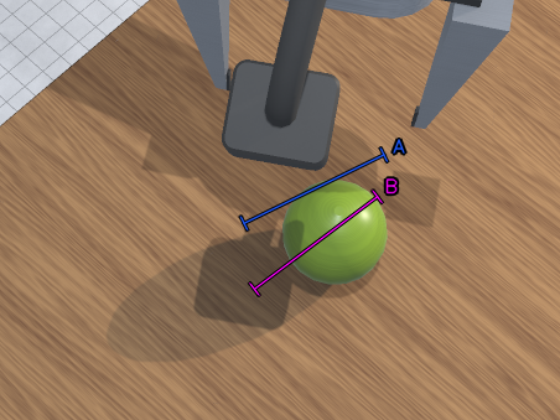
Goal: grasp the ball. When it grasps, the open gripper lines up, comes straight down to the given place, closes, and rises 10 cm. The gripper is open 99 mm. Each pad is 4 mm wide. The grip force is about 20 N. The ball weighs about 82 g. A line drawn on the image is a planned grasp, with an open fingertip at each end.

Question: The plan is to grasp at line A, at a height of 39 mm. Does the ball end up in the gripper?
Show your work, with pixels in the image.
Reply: Open fingertips: [244, 223] and [383, 154]
Way in: clear.
The fingers overlap it by 11 mm from their tips.
They only catch its edge, so the first finger pushes it aside.
Answer: No.
